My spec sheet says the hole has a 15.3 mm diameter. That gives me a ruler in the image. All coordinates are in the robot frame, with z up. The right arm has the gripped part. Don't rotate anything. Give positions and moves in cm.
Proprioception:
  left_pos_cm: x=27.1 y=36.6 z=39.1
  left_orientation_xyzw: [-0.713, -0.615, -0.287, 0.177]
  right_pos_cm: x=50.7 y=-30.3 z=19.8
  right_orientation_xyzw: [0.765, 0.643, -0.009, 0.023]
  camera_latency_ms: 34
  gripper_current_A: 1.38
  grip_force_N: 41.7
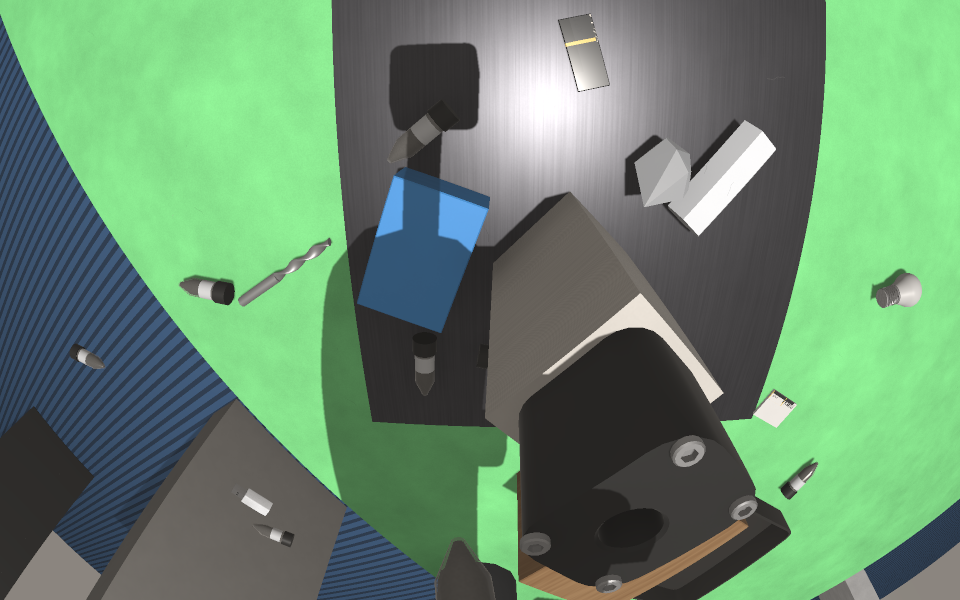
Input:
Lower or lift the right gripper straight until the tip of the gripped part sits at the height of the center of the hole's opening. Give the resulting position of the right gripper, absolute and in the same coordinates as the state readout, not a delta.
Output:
x=50.7 y=-30.3 z=19.8
